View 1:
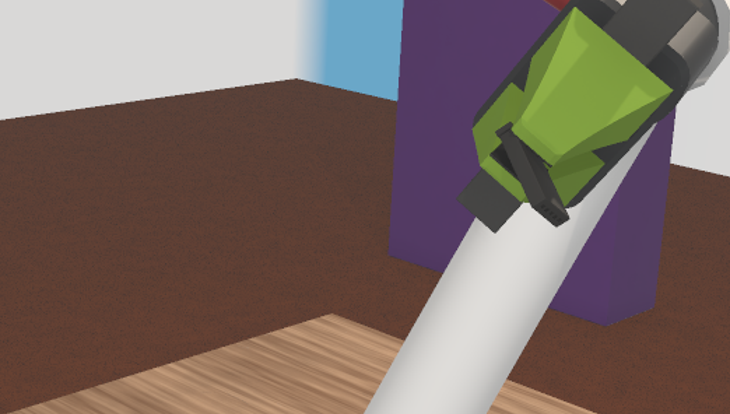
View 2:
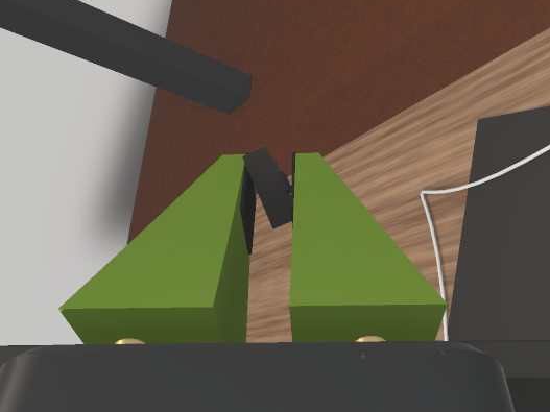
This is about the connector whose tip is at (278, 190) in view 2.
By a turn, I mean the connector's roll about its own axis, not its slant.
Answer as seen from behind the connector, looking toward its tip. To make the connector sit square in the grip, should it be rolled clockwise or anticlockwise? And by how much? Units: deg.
22 deg clockwise
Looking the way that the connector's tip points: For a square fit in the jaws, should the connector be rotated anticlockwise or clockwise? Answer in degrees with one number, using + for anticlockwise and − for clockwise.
-22
